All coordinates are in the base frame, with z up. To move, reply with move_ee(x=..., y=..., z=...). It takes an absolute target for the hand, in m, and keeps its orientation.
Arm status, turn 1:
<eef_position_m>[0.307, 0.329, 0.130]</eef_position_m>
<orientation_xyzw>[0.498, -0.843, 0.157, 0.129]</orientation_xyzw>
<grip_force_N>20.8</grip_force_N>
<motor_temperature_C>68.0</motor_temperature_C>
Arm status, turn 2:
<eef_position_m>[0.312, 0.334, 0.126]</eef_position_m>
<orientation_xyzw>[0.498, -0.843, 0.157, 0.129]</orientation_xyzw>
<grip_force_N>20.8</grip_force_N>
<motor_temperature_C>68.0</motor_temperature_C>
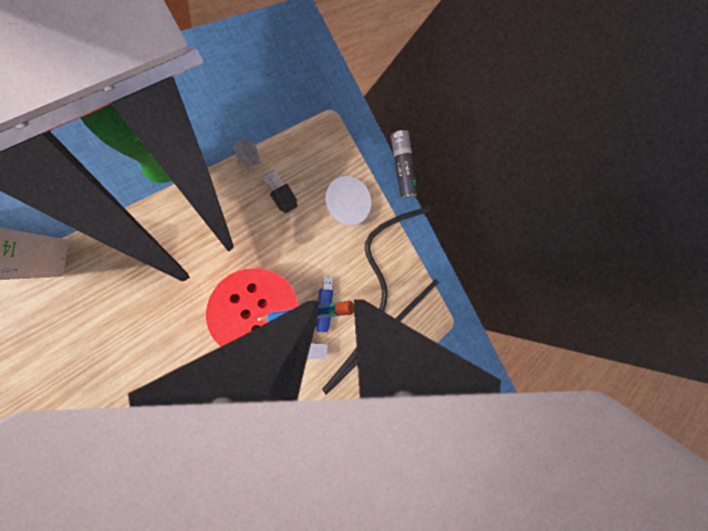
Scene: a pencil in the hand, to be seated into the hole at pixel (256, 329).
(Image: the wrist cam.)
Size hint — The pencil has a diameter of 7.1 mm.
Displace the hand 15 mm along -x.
move_ee(x=0.297, y=0.334, z=0.126)
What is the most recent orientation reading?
[0.498, -0.843, 0.157, 0.129]
